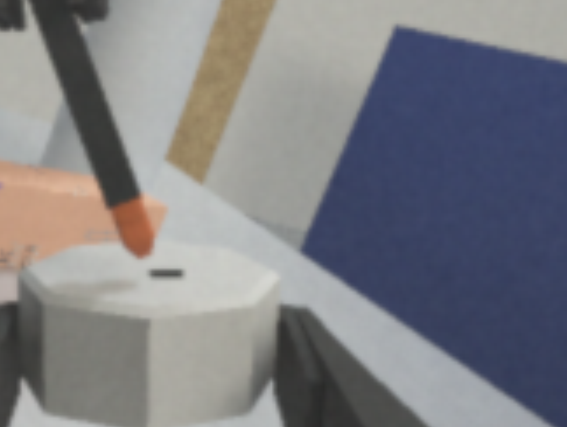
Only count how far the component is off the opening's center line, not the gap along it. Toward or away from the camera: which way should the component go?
Away from the camera
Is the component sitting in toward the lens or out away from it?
in
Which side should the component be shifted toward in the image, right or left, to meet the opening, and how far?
Right, 3 mm
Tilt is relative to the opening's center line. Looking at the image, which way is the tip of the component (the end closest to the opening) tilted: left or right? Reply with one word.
right
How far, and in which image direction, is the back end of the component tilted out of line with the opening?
21° to the left
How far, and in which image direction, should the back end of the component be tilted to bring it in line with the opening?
21° to the right
